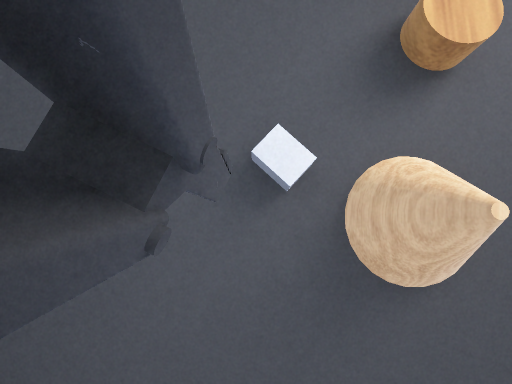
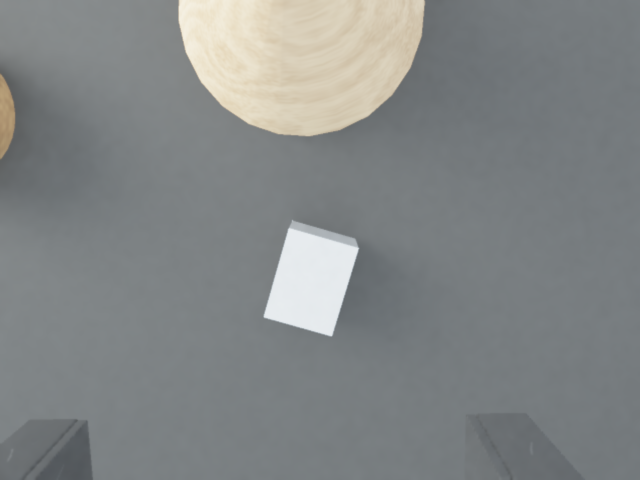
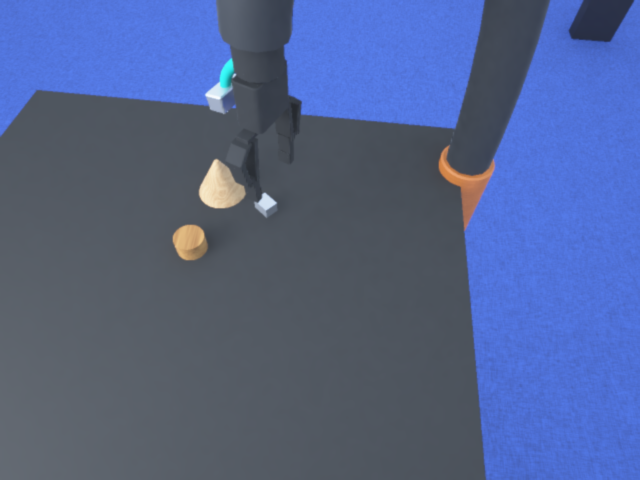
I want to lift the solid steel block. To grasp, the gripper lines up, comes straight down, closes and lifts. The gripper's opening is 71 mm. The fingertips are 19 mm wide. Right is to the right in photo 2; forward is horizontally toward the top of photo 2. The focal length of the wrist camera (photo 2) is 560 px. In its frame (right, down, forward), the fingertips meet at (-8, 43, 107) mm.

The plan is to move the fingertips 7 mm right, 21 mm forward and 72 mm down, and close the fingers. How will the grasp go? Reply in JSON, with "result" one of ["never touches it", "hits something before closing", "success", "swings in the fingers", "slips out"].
{"result": "success"}

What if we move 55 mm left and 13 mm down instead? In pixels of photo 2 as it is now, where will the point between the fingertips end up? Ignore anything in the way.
(25, 428)

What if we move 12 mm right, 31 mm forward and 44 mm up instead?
(357, 422)

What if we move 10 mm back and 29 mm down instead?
(288, 434)

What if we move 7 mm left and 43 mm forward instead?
(238, 240)

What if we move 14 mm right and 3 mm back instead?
(351, 478)
